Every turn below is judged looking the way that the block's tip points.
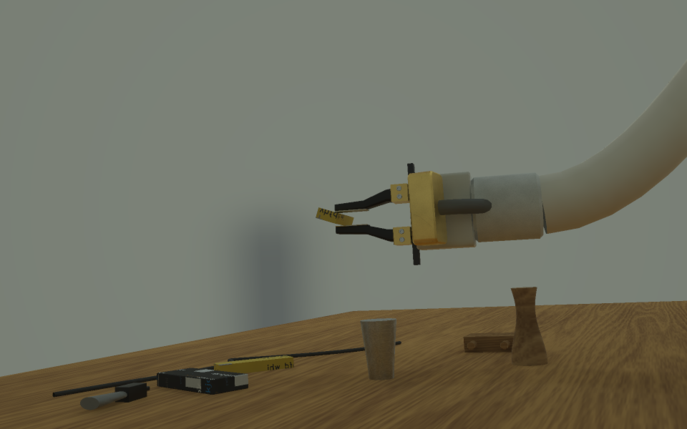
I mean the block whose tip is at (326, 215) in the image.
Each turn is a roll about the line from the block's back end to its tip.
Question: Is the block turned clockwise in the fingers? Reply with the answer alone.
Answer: No
